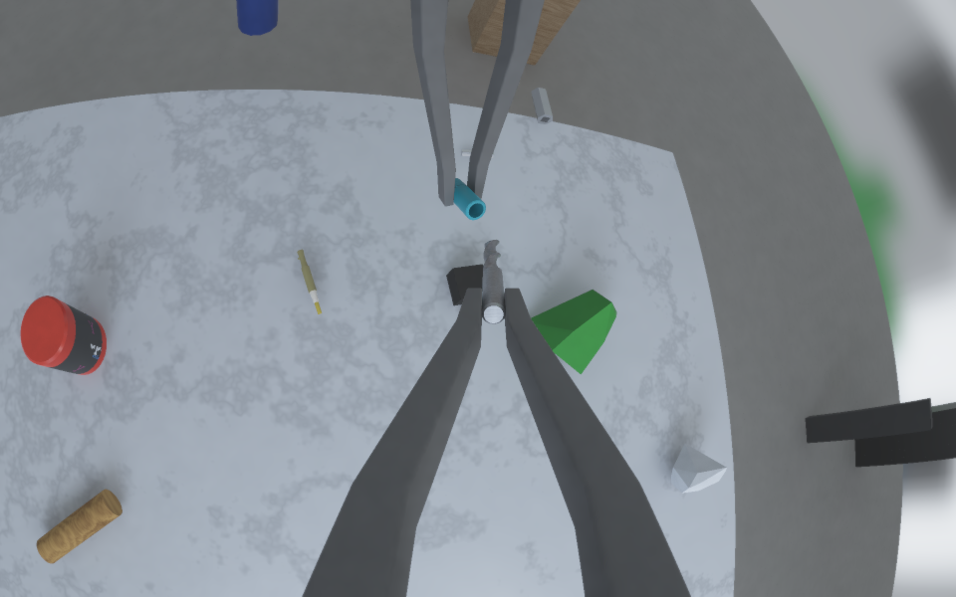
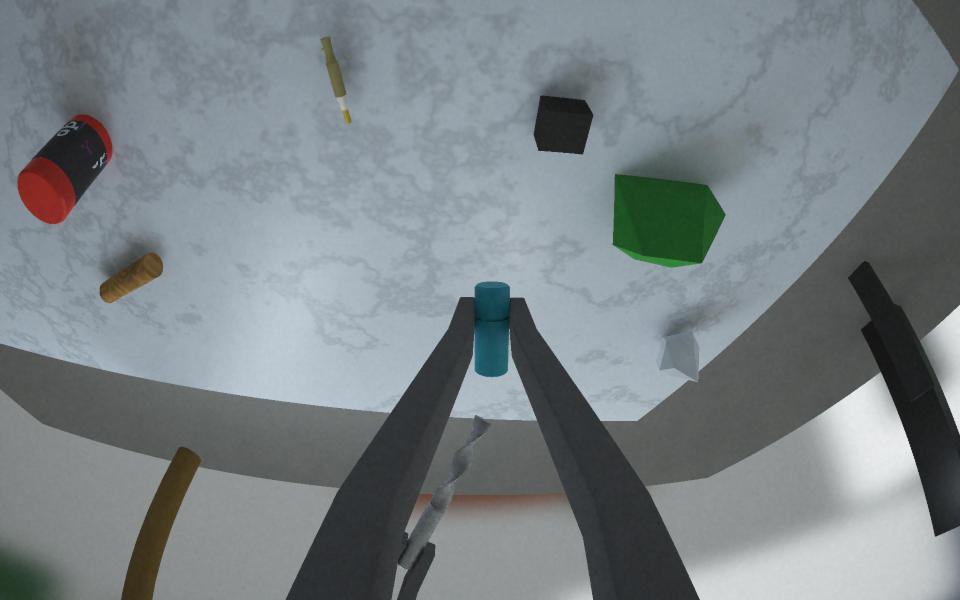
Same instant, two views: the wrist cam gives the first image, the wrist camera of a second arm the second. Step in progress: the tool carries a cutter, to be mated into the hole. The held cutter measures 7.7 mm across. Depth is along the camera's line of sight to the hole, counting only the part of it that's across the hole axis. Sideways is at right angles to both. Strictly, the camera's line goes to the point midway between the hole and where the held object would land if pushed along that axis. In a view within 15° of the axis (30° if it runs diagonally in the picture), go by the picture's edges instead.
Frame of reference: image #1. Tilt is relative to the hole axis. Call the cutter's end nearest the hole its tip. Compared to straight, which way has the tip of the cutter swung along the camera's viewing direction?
Away from the camera
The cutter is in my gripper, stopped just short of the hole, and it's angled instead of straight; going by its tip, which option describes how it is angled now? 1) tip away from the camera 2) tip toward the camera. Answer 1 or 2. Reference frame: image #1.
1
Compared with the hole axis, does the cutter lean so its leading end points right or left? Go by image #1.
right
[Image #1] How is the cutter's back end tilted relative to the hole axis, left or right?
left
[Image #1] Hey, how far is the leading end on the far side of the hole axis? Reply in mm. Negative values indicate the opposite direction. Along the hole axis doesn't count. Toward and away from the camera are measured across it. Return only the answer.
2.9
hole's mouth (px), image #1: (476, 210)
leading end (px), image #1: (491, 243)
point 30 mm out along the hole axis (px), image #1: (503, 239)
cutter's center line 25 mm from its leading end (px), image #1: (492, 261)
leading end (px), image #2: (483, 419)
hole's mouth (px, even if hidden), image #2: (491, 370)
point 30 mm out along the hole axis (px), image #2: (490, 442)
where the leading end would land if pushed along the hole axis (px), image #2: (484, 364)
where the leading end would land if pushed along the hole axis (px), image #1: (471, 220)
